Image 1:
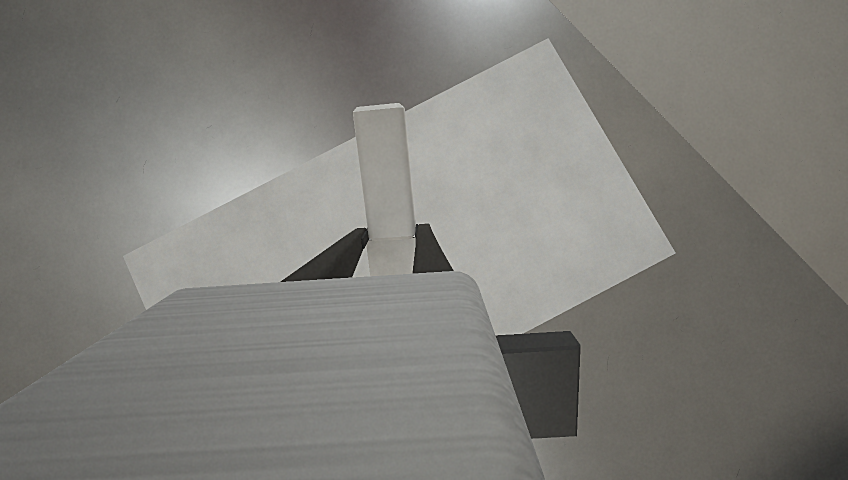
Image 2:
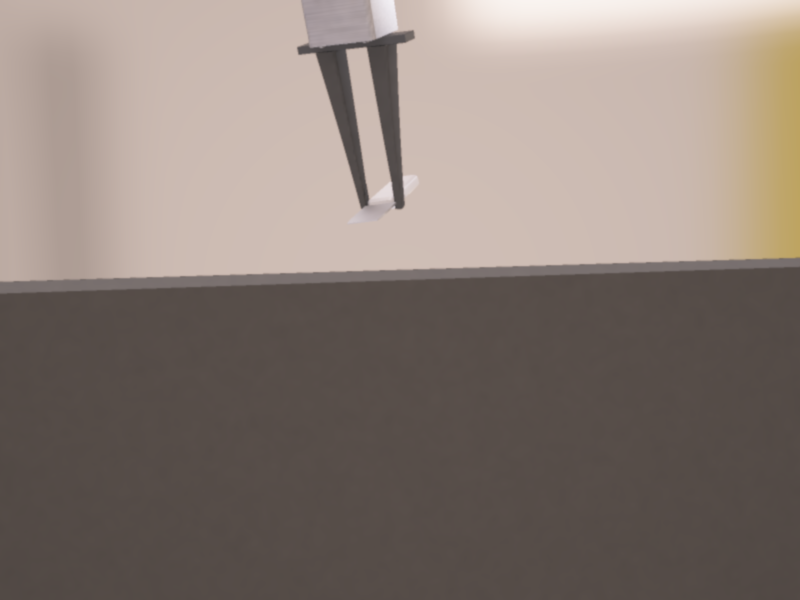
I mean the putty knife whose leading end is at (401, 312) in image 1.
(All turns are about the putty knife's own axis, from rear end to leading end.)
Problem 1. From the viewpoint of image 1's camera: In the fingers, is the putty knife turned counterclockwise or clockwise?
Clockwise

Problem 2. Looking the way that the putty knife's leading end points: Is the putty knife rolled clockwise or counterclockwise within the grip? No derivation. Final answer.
Clockwise
